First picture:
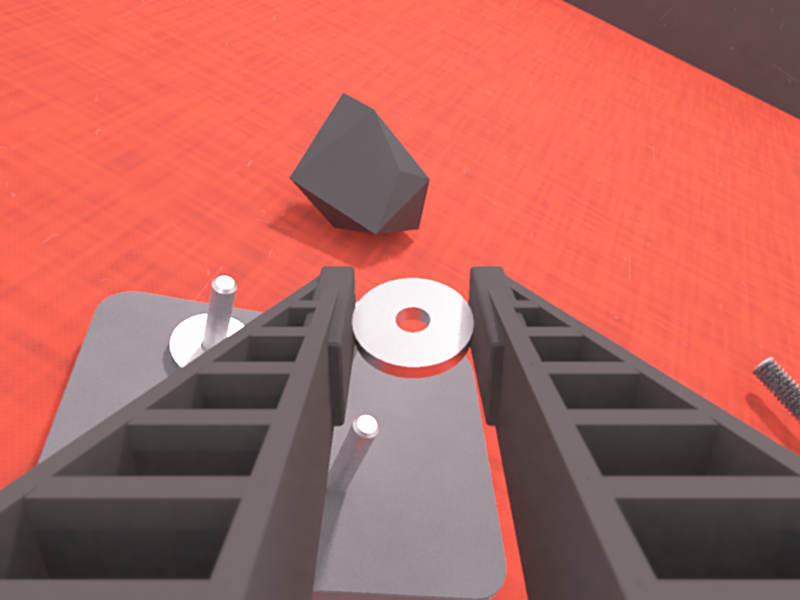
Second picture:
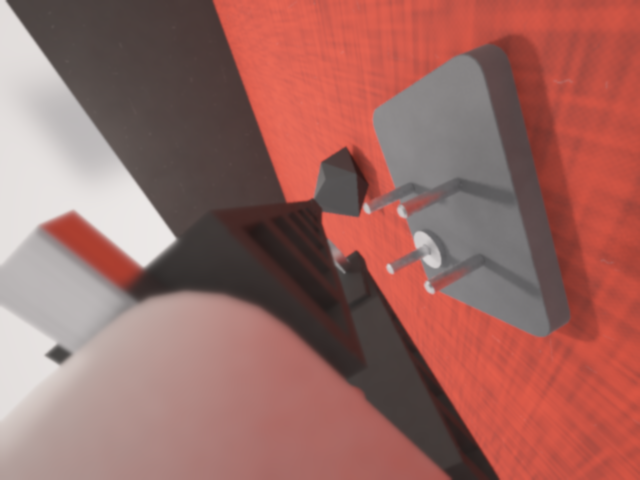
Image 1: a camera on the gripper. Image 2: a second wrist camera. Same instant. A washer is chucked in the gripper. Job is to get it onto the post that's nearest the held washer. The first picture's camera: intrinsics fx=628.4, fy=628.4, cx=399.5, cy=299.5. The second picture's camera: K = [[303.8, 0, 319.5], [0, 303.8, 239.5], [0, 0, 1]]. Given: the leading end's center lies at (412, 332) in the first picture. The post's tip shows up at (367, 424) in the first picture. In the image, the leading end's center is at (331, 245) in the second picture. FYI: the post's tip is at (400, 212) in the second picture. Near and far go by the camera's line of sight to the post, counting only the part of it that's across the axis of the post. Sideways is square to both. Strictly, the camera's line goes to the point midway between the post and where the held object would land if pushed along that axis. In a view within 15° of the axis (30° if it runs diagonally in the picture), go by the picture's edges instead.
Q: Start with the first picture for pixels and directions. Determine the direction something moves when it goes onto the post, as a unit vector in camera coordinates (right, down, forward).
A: [-0.31, 0.67, 0.68]
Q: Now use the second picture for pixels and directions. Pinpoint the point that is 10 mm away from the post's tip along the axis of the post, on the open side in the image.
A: (382, 221)
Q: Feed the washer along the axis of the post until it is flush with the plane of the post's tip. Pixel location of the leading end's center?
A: (399, 212)
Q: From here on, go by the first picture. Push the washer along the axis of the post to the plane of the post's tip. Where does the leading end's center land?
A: (367, 421)
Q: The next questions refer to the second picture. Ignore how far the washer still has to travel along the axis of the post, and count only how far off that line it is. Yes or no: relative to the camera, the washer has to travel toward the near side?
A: Yes
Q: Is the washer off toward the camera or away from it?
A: away
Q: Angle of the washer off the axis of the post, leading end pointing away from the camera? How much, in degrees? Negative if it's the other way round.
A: -6.7
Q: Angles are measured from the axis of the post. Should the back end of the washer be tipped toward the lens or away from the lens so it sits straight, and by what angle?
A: Toward the lens, 6.7°
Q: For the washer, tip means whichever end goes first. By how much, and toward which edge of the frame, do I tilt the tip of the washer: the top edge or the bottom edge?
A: 17.0° toward the bottom edge
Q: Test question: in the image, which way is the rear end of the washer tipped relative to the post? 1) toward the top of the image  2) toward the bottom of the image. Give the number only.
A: 2
